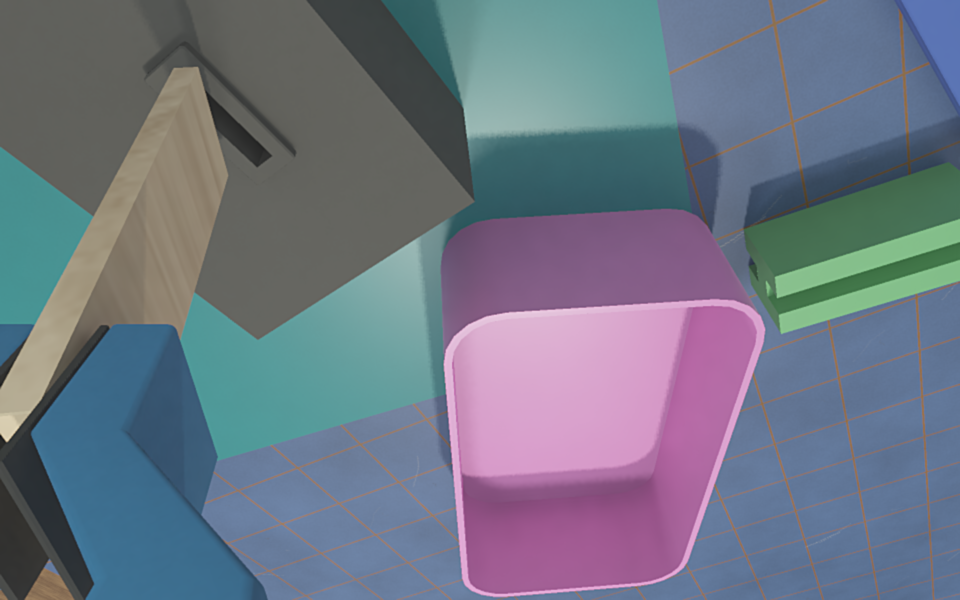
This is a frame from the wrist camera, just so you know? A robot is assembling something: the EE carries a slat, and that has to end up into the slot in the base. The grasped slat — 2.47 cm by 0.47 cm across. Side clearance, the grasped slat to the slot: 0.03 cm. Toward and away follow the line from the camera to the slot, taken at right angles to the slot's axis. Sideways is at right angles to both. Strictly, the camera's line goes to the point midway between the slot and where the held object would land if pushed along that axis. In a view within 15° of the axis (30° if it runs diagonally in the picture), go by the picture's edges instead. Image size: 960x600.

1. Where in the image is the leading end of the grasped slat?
(202, 124)
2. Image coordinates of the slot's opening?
(222, 121)
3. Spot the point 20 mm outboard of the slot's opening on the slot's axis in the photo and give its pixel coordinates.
(200, 164)
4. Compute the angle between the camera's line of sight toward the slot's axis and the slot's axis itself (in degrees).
29
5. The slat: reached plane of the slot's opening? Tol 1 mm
No
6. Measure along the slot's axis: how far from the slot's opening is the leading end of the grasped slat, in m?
0.0076 m
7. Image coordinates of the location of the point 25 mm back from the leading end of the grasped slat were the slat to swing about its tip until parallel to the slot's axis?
(168, 184)
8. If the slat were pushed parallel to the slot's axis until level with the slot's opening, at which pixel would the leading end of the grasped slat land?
(211, 109)
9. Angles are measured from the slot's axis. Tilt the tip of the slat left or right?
Right
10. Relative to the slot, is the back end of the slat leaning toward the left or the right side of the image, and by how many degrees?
Toward the right side, 4 degrees
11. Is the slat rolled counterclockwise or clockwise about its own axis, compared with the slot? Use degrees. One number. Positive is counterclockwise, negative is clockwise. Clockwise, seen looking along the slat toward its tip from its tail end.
-35
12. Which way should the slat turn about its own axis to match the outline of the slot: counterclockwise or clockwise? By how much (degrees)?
35° counterclockwise
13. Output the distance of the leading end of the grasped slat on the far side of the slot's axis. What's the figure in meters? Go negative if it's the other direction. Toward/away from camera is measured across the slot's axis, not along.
-0.0012
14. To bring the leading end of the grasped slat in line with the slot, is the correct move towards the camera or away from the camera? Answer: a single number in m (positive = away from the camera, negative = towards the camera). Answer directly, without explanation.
0.0012
